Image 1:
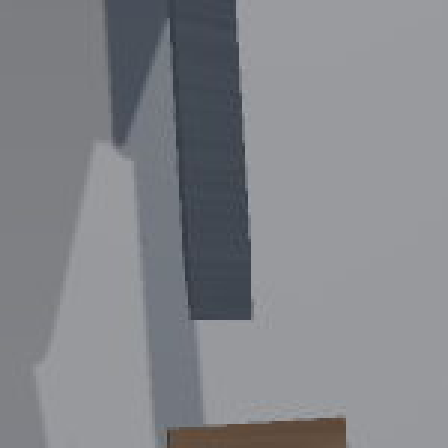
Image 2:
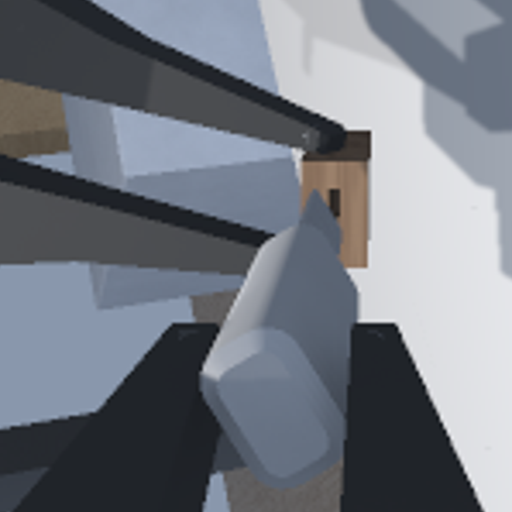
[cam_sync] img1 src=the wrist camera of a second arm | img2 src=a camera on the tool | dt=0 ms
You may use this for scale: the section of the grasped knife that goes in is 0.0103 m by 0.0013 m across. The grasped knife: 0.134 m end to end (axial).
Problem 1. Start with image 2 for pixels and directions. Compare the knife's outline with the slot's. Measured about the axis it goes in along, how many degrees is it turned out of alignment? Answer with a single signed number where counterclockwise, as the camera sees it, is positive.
+31.6 degrees
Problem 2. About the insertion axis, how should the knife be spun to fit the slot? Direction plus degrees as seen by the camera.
CW 31.6°
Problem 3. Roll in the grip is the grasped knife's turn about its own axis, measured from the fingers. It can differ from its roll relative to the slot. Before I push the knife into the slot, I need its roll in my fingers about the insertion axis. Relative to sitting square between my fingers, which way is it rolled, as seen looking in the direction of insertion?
Counterclockwise
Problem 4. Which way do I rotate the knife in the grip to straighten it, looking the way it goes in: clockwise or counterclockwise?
clockwise
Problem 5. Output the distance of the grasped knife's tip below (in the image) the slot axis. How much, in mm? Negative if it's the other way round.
-3.5
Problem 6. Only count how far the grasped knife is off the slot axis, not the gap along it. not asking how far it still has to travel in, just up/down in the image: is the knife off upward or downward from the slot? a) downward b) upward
b
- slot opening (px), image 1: [253, 423]
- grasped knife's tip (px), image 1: [221, 319]
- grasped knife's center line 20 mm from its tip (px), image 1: [212, 174]
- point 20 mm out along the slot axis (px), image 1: [244, 278]
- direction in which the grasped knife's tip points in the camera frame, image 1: [0.07, 1.00, -0.06]
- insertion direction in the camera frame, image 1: [0.07, 1.00, -0.06]
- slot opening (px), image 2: [333, 215]
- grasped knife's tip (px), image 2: [327, 209]
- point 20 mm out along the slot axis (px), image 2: [330, 231]
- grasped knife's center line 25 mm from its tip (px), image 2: [321, 230]
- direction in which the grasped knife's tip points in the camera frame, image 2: [-0.01, -0.10, 1.00]
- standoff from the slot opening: 14.4 mm
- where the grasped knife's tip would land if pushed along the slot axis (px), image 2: [330, 198]
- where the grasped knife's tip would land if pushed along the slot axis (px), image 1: [227, 424]
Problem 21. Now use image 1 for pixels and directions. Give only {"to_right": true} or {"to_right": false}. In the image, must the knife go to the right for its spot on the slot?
{"to_right": true}
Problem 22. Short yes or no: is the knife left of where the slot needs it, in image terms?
Yes
